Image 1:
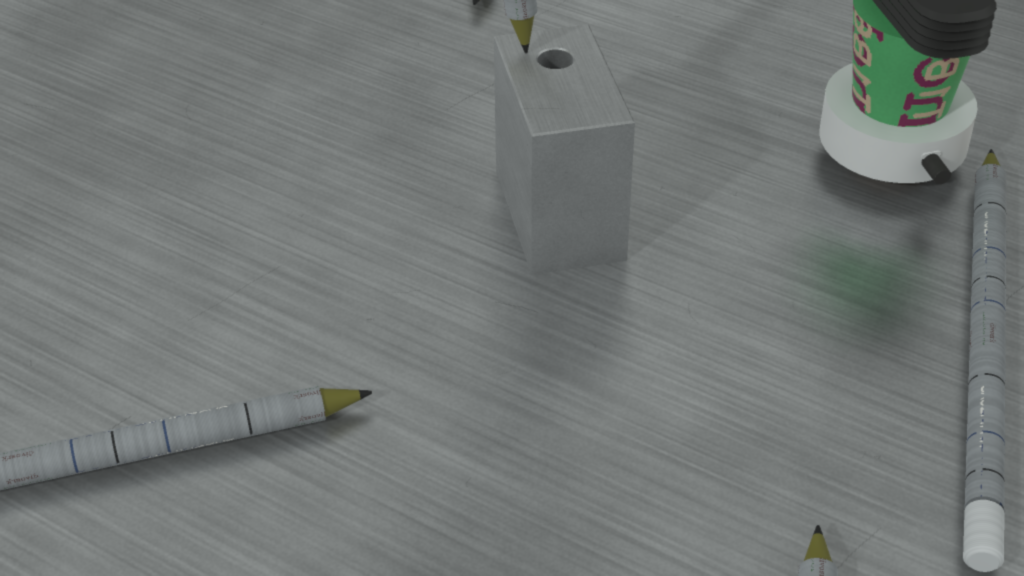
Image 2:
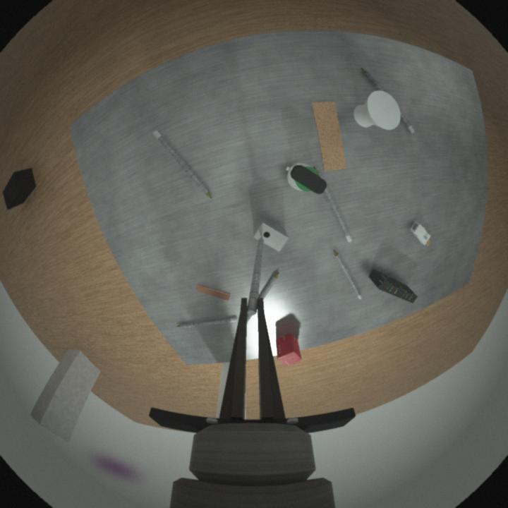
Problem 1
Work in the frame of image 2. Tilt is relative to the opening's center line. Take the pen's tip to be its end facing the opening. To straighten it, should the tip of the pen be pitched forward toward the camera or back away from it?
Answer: The tip should be pitched back away from the camera.
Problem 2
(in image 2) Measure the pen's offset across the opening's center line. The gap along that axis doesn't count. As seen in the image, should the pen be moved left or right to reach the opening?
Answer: Right
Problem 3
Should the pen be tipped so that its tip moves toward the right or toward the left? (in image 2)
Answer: Its tip should move toward the left.
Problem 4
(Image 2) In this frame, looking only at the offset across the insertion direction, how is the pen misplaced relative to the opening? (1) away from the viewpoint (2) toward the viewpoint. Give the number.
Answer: 1
